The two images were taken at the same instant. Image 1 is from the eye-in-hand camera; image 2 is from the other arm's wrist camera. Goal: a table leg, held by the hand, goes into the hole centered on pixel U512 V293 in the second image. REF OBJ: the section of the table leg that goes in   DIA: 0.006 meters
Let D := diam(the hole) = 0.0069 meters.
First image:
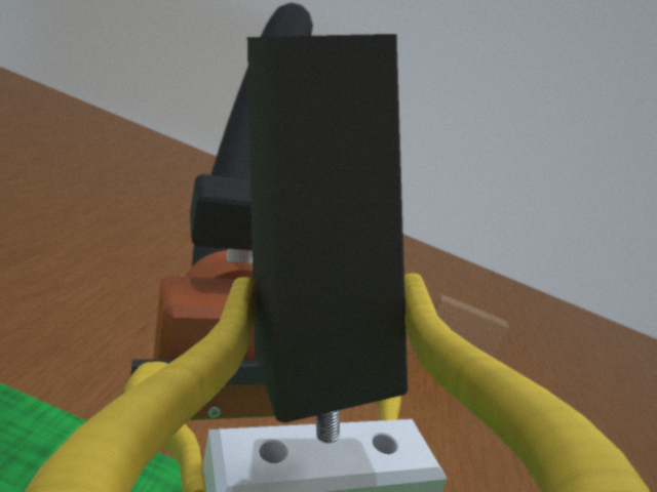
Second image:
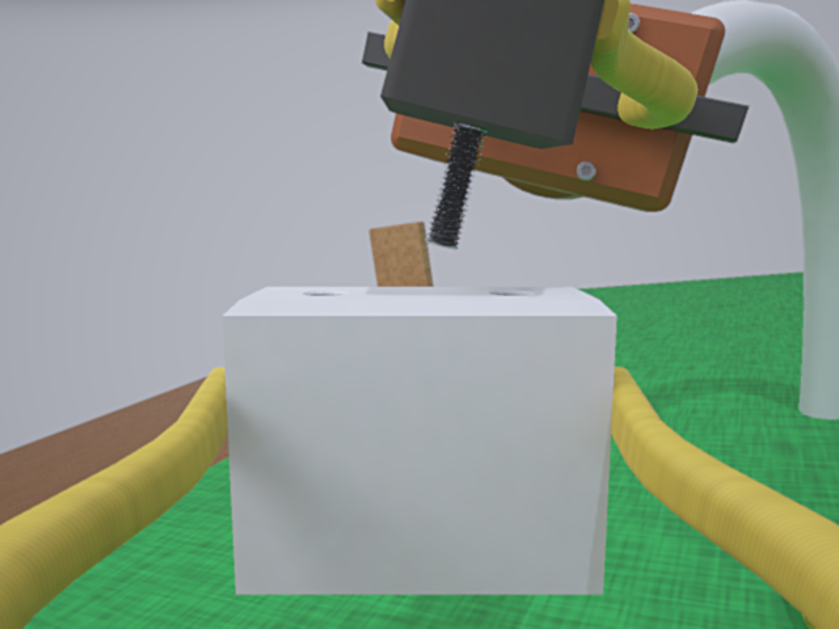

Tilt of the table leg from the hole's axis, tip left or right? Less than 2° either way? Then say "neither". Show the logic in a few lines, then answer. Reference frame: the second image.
Tip at (441,245)
30 mm back along its center line: (486,64)
If it were straight, that would be at (442,61)
The difference has a component of 43.9 px right
At about 6.17 px/mm, that's 43.9 / 6.17 = 7.1 mm
Its tail end leans asin(7.1 / 30) = 14° that way, so its tip points left
Answer: Left
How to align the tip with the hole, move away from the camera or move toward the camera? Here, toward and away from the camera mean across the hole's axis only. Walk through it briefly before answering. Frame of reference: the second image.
The second image: tip at (441,245), hole at (512,293)
The first image: tip at (328,435), hole at (272,450)
Let g be the gap along the axis, d the offset away from the second image's camera, and s the offset to the right in the second image
s ≈ -12.0 mm
In the second image it looks 8.0 mm out along the axis: 0.99 g + 0.12 d + 0.01 s = 8.0
In the first image it looks 6.3 mm out along the axis: 0.7 g - 0.68 d - 0.21 s = 6.3
Solving: g = 7.9 mm, d = 2.6 mm
Answer: Toward
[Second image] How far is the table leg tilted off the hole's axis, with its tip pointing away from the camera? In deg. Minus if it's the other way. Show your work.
If it were straight, the table leg would be seen about 87° from end-on
It's seen about 84° from end-on
Its tail end leans 87 - 84 = 3° toward the camera, so its tip points away from the camera
Answer: 3
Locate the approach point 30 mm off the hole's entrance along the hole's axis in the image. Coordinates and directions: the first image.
(296,352)
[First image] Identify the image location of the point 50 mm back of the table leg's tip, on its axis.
(322,248)
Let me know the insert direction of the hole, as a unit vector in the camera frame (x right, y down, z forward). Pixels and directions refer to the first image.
[-0.22, 0.90, 0.38]
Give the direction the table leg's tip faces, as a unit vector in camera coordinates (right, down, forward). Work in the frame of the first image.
[0.02, 0.92, 0.39]
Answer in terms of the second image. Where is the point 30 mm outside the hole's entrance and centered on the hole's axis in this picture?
(516,107)
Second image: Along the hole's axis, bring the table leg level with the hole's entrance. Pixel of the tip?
(441,290)
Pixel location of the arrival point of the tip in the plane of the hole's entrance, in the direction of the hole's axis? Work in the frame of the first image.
(321,458)
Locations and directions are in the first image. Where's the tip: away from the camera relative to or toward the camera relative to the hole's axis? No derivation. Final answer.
Away
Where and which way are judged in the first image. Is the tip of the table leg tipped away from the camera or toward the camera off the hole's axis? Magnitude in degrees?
Away, 2°
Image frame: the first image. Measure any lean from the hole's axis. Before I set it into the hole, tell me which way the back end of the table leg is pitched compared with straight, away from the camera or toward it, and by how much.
Toward the camera by 2°
